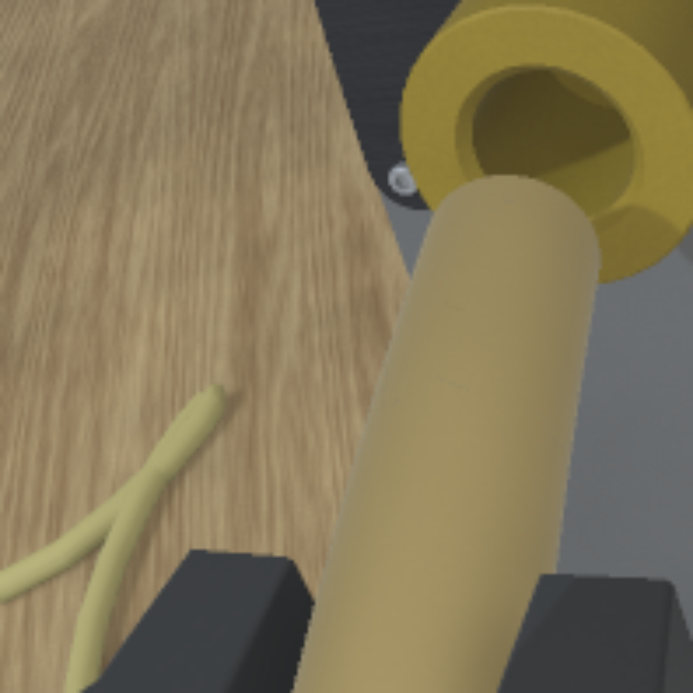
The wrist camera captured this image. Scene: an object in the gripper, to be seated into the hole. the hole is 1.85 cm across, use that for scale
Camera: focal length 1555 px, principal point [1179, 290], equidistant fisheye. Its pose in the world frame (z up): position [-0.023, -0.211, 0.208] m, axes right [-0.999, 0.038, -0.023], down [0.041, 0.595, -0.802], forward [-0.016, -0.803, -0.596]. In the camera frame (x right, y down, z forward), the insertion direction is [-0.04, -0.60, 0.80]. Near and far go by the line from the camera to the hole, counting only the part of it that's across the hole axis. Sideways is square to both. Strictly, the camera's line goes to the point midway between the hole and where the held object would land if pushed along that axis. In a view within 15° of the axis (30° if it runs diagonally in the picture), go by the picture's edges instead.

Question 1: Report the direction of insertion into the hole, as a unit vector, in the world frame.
[0.00, -1.00, 0.00]

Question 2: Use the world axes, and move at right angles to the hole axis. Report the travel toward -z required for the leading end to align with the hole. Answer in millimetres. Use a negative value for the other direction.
-4.1

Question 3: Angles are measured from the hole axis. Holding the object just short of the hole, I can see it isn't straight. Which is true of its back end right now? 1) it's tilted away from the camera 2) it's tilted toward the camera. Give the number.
2

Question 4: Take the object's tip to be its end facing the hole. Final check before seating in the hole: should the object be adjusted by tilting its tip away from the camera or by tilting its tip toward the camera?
It should be adjusted by tilting its tip 7.1° toward the camera.

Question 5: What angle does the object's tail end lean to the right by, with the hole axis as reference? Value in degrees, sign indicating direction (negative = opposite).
7.3

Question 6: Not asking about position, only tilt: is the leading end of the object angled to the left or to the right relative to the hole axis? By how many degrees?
left, 7.3 deg

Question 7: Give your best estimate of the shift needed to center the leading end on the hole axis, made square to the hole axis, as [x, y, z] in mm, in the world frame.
[-1.6, 0.0, 4.1]

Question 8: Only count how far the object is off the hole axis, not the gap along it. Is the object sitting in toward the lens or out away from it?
out

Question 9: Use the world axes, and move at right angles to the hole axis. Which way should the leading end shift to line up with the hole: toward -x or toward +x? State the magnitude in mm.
-x, 1.6 mm
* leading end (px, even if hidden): [515, 242]
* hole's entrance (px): [548, 154]
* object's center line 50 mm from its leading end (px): [436, 598]
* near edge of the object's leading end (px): [542, 189]
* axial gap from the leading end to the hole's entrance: 10.0 mm
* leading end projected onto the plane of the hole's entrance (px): [543, 188]
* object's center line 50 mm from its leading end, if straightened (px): [341, 611]
